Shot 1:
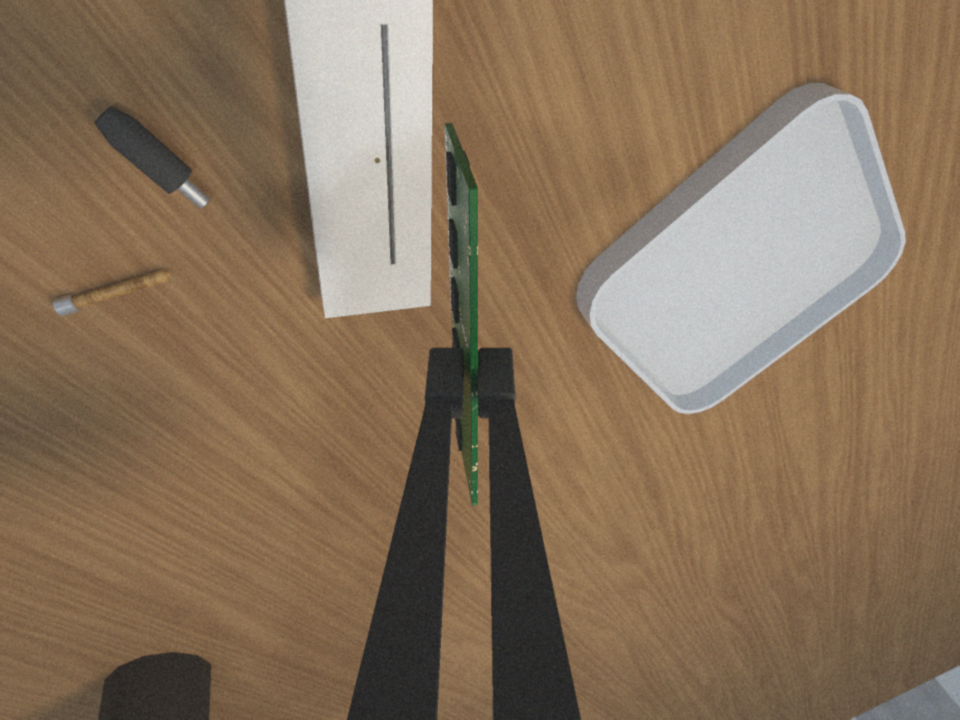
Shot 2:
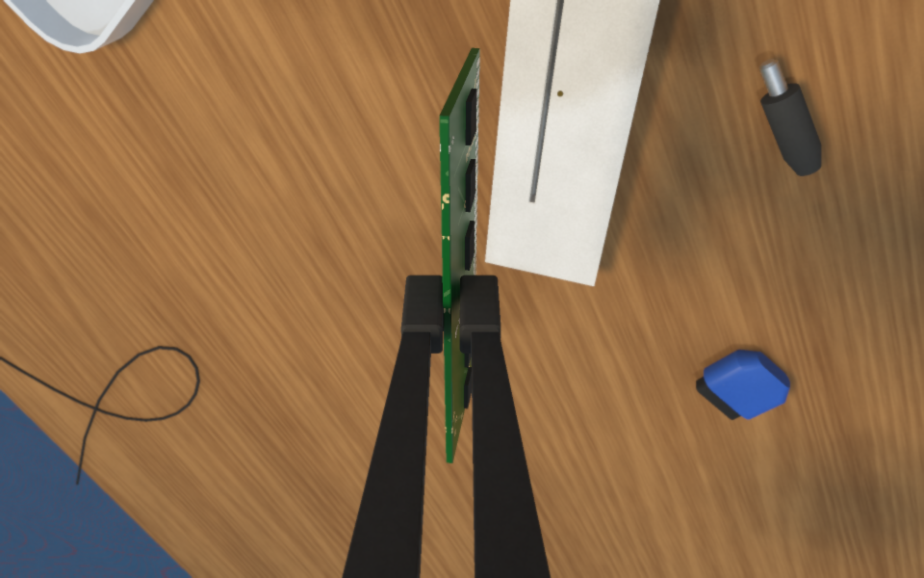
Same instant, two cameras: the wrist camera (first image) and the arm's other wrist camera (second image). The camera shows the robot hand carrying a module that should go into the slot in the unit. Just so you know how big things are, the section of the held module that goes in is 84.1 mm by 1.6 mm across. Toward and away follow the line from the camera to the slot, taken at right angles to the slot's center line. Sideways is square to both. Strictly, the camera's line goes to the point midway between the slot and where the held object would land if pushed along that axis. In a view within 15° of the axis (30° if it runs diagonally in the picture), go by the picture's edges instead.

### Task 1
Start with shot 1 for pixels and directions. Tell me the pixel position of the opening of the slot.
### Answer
[389, 159]
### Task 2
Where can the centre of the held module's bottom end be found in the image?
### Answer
[453, 296]
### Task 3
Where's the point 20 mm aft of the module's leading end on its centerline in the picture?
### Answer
[466, 346]
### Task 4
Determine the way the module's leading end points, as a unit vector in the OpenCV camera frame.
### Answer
[-0.17, -0.63, 0.75]
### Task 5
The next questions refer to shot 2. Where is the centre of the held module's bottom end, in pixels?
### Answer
[473, 234]
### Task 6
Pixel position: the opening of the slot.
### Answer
[547, 91]
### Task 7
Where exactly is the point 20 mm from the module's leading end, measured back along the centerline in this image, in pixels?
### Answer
[457, 288]
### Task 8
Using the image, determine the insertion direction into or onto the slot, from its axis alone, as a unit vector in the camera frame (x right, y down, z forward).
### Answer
[0.29, -0.59, 0.76]
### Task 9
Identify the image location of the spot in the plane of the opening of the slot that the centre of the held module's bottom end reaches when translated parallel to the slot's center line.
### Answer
[547, 90]
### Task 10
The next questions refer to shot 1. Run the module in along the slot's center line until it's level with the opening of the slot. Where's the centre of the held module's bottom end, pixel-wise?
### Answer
[389, 160]
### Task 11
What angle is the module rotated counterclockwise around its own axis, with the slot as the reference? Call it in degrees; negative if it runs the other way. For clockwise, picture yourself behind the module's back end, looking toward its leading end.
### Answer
+3
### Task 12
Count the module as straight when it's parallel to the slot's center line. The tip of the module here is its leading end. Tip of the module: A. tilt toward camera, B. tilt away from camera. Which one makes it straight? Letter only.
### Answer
A
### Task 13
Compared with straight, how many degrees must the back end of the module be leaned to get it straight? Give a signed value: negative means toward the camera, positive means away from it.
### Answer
+2°
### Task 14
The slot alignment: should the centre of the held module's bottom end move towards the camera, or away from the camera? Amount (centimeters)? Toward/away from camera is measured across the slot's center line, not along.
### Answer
0.02 cm towards
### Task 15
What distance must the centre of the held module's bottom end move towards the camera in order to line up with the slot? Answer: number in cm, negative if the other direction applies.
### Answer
+0.02
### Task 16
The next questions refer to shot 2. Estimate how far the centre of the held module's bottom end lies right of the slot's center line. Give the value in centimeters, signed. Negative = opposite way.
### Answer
-0.01
